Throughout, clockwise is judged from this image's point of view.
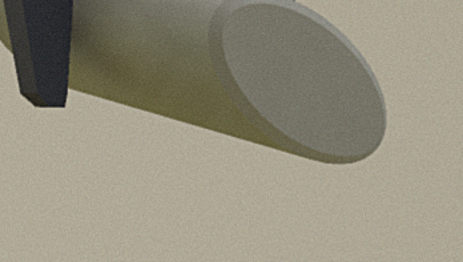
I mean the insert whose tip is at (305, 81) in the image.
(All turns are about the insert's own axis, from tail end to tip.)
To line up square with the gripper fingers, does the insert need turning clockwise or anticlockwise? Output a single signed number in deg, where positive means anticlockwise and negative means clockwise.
+30
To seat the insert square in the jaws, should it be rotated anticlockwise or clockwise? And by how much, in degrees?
Anticlockwise, 30°
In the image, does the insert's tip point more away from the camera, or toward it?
Toward
